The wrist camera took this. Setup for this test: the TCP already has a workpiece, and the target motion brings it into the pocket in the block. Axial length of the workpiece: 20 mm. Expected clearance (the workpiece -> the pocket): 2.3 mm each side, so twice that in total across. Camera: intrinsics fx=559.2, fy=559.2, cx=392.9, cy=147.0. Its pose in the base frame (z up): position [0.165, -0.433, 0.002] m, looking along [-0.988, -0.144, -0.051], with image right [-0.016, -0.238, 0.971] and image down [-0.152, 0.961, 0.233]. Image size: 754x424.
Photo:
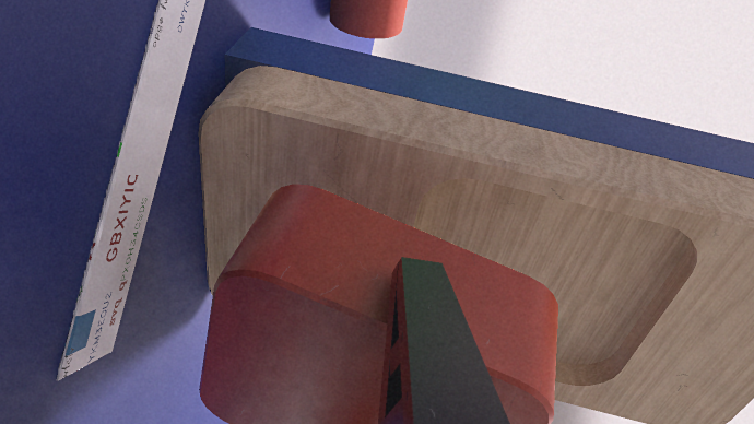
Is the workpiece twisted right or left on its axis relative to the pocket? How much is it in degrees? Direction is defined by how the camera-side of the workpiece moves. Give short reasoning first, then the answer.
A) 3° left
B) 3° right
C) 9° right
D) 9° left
Across its leading end, its midline runs from [259, 261] to [505, 365]
Matched to the pocket, that would run from [258, 272] to [512, 355]
So it's rolled about 9° right
Answer: C
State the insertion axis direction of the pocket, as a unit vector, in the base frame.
[-0.71, -0.70, 0.00]
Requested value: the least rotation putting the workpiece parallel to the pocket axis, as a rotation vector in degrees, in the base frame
[3, -3, -3]
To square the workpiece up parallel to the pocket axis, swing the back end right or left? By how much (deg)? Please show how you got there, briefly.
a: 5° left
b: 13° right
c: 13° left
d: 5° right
Leading end at [382, 313]
20 mm back along its center line: [350, 408]
If it were straight, that would be at [359, 407]
The difference has a component of 9.7 px left
At about 5.76 px/mm, that's 9.7 / 5.76 = 1.7 mm
Its back end leans asin(1.7 / 20) = 5° that way, so its leading end points right
Answer: d
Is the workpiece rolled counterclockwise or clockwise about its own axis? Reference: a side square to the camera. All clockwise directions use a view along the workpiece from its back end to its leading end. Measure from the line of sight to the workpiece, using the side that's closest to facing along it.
Clockwise
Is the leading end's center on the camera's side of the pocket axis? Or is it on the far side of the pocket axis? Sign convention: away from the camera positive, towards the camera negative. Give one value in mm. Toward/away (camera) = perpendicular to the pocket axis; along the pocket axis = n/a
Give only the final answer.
-12.3
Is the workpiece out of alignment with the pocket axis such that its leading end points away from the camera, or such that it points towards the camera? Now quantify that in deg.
3° towards
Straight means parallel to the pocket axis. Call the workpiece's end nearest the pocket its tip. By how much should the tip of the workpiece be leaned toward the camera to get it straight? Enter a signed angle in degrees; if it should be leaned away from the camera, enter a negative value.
-3°
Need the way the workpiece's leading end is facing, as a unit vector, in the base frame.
[-0.66, -0.74, 0.08]
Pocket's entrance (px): [527, 294]
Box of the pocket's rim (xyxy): [385, 167, 718, 394]
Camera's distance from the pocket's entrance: 13.9 cm
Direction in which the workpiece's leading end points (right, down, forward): [0.26, -0.60, 0.76]
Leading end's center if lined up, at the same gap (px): [528, 373]
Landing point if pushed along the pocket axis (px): [399, 240]
